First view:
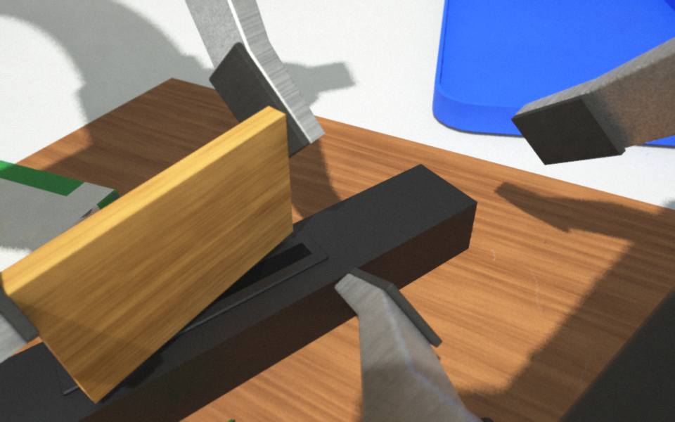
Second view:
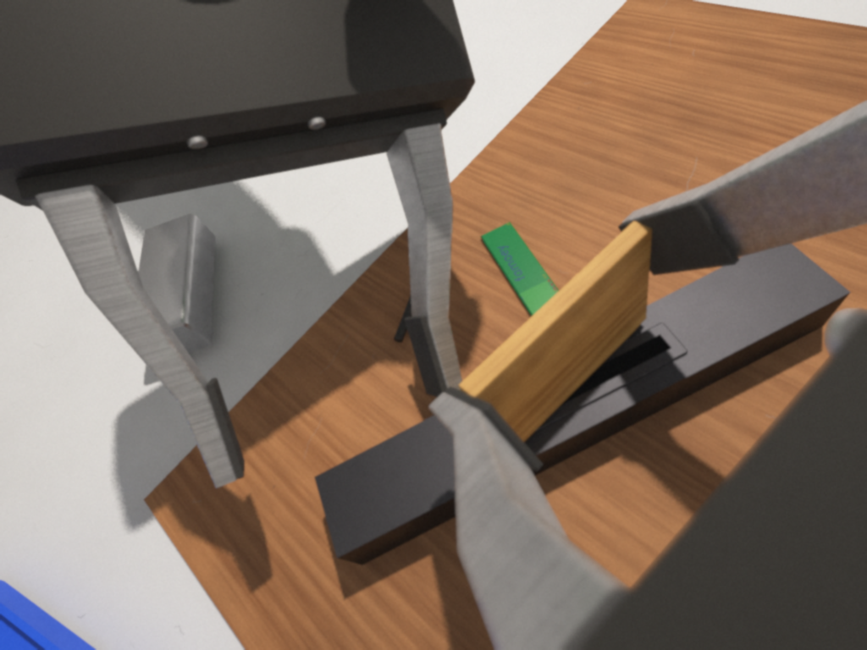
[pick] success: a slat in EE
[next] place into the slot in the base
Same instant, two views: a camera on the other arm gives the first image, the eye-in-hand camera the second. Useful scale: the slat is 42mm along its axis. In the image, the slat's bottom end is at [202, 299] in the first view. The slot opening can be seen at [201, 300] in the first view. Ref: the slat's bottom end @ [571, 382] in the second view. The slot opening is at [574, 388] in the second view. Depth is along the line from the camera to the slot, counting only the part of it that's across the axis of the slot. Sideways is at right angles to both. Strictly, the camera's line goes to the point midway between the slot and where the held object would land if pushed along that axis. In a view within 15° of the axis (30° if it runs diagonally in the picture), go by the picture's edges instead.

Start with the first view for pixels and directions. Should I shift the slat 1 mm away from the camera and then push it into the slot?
Not yet. Tilt the slat's top 6° away from the camera, pivoting on its leading end. Turn it 18° clockwise, as seen from its top. Then make that move, and push it straight in.
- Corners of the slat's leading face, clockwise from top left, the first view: [81, 388], [279, 223], [293, 231], [95, 404]
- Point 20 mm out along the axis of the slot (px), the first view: [183, 248]
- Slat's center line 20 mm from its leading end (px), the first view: [187, 250]
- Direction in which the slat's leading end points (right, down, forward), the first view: [-0.02, 0.71, 0.71]
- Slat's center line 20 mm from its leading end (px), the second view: [566, 349]
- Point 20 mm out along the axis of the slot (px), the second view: [573, 361]
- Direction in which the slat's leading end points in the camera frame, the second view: [0.29, 0.57, 0.77]
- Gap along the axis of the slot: 2 mm
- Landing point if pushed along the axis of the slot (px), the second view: [571, 384]
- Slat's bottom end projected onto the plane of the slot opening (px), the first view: [204, 304]
